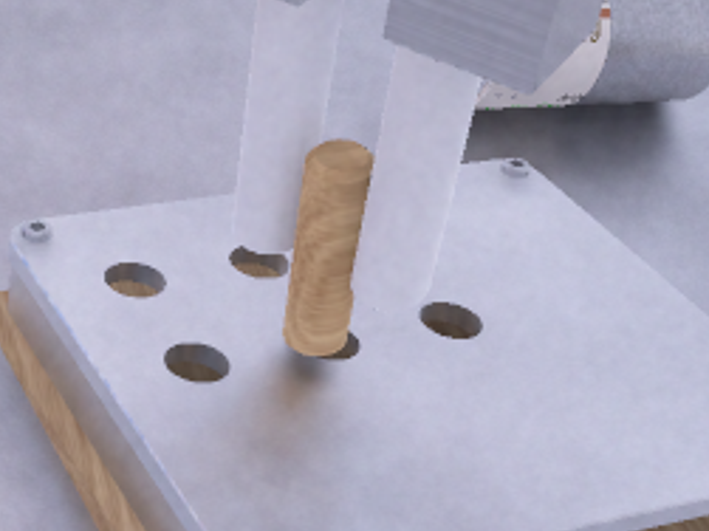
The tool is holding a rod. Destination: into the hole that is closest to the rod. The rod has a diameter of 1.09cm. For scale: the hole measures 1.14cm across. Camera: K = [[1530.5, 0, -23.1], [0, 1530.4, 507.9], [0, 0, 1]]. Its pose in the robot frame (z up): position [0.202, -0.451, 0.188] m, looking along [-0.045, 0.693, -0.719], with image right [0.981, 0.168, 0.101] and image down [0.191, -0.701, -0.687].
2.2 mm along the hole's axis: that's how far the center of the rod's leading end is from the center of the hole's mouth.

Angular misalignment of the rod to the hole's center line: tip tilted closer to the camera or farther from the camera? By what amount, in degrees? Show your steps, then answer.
If it were straight, the rod would be seen about 56° from end-on
It's seen about 49° from end-on
Its back end leans 56 - 49 = 7° closer to the camera, so its tip points farther from the camera
Final answer: farther, 7°

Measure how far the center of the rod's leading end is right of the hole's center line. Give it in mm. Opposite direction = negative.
-2.2

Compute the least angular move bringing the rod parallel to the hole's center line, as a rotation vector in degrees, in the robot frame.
[-7, 6, -1]

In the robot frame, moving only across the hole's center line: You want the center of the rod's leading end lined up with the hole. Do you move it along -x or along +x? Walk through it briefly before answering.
Move right ≈ 2.2 mm, along [0.99, -0.15, 0.05]
Move farther from the camera ≈ 4.2 mm, along [0.16, 0.99, -0.06]
x: 2.2 × 0.99 + 4.2 × 0.16 = 2.8 mm
Final answer: +x

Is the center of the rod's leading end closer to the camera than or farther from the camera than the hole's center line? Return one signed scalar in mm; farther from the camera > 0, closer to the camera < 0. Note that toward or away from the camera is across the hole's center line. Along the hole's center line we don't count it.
-4.2

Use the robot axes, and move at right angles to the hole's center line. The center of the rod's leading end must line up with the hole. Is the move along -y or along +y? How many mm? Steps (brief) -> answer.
Move right ≈ 2.2 mm, along [0.99, -0.15, 0.05]
Move farther from the camera ≈ 4.2 mm, along [0.16, 0.99, -0.06]
y: 2.2 × -0.15 + 4.2 × 0.99 = 3.8 mm
Final answer: +y, 3.8 mm

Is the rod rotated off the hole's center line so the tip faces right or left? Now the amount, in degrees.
right, 5°

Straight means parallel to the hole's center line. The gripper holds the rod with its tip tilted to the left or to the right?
The tip is tilted to the right.

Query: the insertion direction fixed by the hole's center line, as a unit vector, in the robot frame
[0.04, -0.07, -1.00]

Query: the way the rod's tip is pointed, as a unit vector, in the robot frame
[0.14, 0.05, -0.99]
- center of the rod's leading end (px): (314, 340)
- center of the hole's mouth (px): (327, 340)
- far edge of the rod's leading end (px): (318, 325)
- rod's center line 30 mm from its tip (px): (335, 198)
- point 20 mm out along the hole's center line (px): (355, 243)
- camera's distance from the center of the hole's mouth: 27.7 cm
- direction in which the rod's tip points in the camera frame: [0.05, 0.67, 0.74]
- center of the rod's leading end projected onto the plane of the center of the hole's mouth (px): (311, 350)
